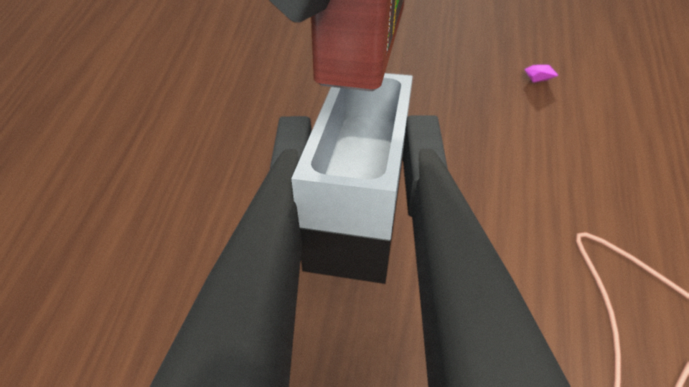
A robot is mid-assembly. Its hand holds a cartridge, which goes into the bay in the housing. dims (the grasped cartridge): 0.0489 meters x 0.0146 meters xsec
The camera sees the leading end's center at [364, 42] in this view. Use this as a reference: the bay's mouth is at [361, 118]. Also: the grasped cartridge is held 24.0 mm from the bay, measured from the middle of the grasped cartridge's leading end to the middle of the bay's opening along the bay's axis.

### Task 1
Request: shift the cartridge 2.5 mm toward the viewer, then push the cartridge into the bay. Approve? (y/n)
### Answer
No. That move goes the wrong way. Shift the cartridge 2.5 mm away from the viewer. Then guide it straight in.
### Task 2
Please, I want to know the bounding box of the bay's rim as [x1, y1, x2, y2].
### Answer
[306, 74, 402, 181]
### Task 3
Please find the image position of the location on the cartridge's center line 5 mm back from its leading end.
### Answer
[365, 22]
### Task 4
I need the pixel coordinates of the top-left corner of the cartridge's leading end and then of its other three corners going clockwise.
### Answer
[357, 7], [399, 10], [374, 91], [318, 85]
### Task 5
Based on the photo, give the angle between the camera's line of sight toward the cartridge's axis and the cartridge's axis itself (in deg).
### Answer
66
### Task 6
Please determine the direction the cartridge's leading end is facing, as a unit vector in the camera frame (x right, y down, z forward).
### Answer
[-0.01, 0.72, 0.69]
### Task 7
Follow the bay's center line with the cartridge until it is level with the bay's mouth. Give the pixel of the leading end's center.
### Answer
[362, 123]
